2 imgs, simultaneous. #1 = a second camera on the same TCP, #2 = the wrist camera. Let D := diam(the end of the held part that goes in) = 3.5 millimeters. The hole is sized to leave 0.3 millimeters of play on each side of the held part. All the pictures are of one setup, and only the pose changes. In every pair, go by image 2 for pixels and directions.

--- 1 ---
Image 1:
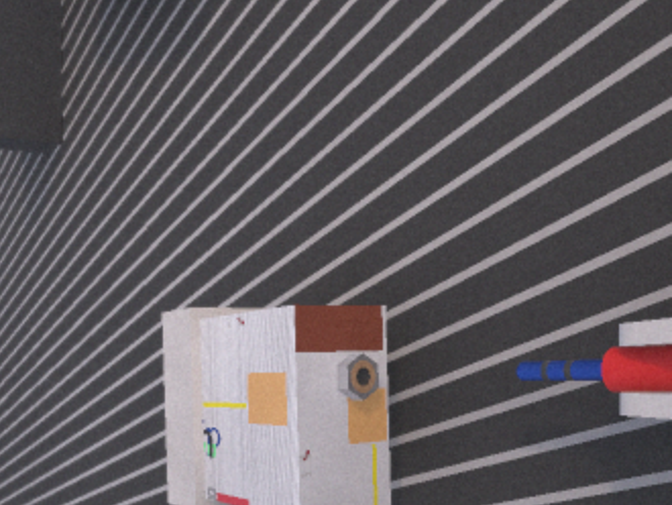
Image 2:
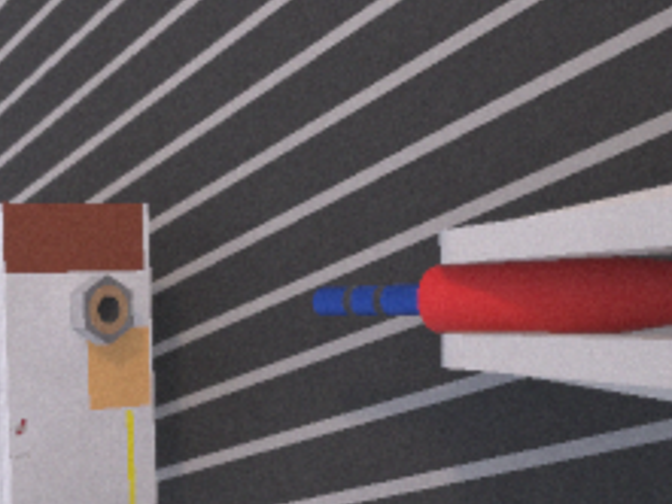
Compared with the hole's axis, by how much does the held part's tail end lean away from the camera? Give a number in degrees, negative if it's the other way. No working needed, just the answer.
0

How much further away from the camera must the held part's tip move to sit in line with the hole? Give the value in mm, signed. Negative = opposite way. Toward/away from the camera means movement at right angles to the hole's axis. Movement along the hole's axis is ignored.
-9.1

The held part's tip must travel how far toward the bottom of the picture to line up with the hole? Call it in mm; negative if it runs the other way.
0.3

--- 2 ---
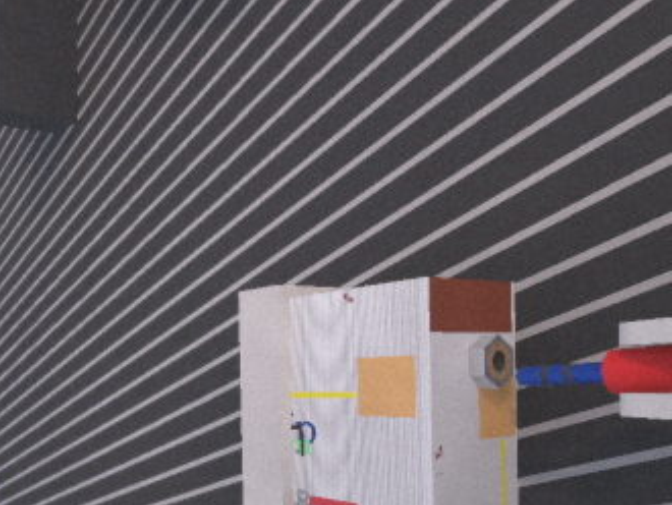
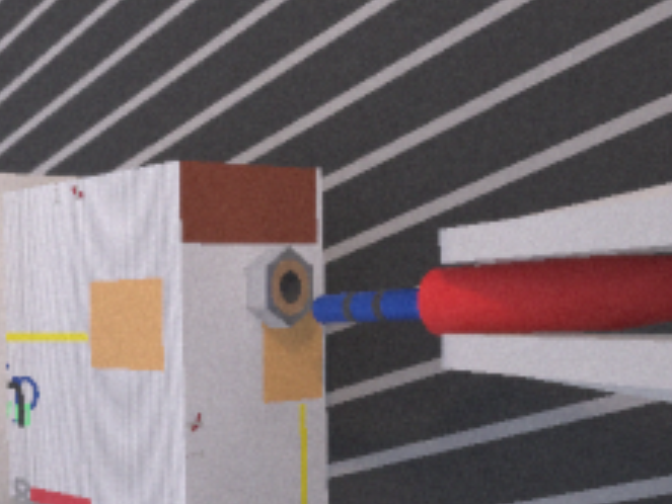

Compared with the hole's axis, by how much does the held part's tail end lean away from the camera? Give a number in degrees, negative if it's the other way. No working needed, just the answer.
-3

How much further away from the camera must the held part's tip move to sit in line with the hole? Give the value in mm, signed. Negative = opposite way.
-1.0

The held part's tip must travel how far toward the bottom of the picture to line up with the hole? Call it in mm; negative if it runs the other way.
-2.9

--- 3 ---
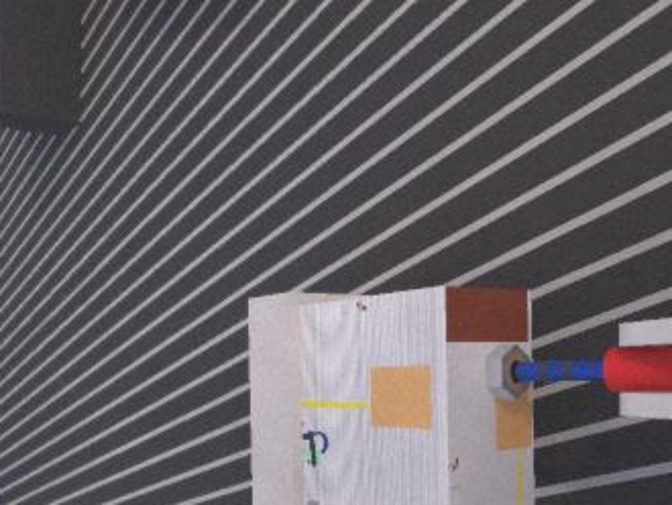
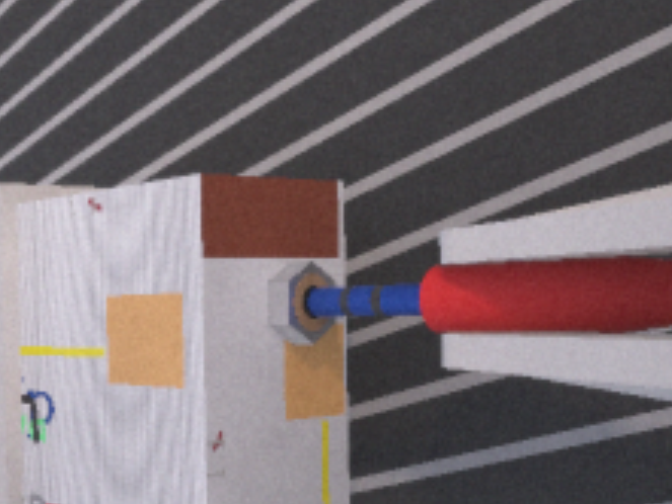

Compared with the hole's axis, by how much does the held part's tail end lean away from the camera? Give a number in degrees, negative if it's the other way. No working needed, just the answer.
0

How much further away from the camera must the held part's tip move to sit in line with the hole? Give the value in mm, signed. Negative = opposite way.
0.0

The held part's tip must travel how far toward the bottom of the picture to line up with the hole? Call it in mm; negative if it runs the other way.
0.0

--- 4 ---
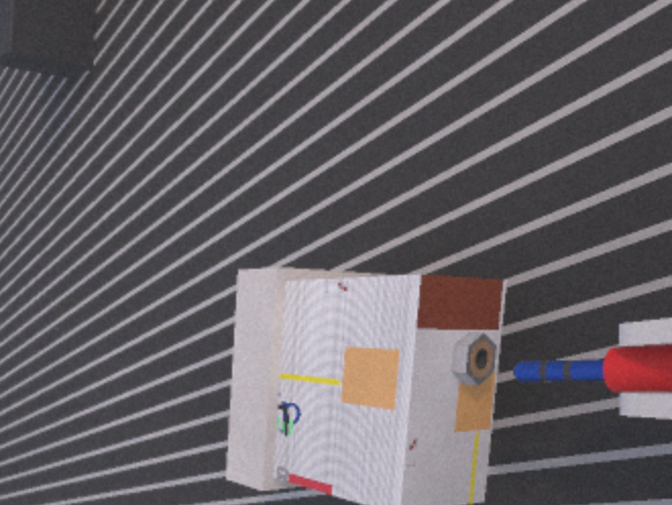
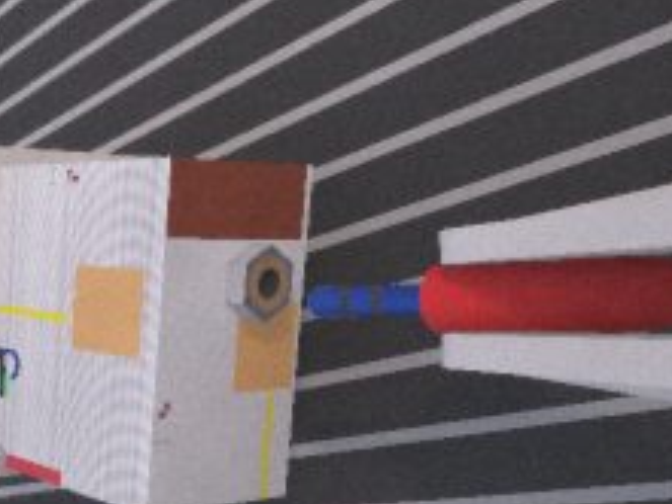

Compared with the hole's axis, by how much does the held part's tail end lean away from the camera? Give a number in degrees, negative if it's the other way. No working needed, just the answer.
0

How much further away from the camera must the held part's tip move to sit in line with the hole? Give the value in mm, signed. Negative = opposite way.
0.7

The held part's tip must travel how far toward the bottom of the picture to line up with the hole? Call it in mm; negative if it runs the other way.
-1.8

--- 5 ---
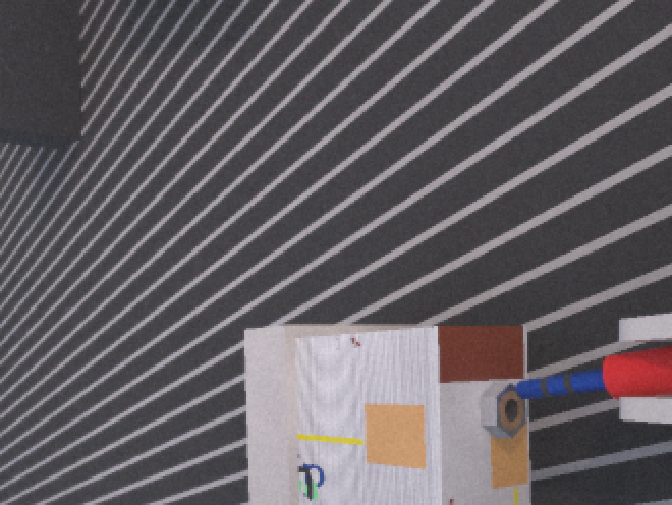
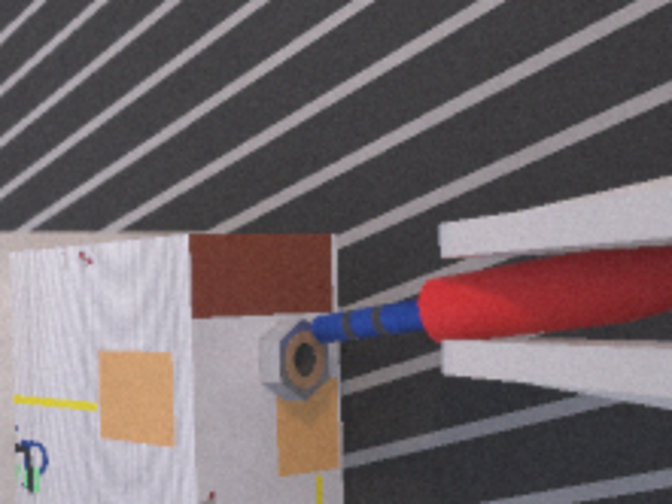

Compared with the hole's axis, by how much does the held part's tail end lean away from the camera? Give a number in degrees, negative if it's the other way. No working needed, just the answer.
-1

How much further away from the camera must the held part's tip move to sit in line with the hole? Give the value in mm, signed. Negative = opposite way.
-1.7

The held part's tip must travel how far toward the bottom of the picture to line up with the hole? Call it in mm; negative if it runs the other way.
3.6
